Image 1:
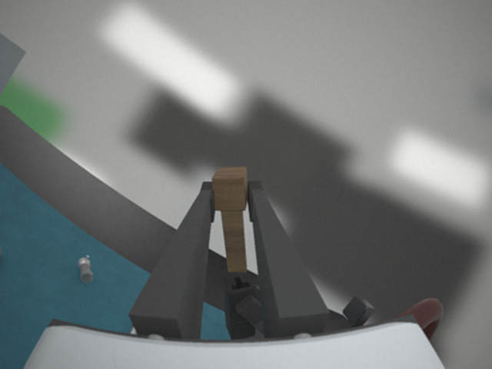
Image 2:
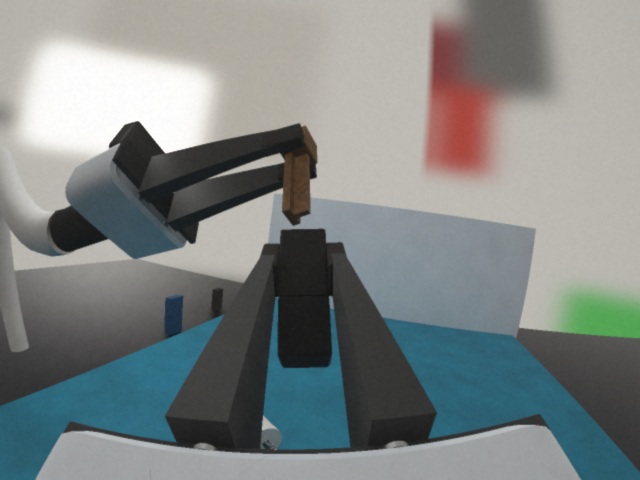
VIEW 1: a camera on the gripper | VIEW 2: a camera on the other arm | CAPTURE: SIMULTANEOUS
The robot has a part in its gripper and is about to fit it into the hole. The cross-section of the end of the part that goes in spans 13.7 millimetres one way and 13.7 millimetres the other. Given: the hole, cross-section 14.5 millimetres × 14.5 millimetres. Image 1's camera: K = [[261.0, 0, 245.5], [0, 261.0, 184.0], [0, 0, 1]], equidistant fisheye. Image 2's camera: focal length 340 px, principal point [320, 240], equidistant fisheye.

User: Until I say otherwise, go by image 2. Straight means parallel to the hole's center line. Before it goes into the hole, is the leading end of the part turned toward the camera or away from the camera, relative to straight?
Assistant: toward
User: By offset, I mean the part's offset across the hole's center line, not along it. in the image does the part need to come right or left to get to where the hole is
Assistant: right
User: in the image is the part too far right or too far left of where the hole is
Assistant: too far left
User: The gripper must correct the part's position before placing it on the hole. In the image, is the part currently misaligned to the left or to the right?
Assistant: To the left
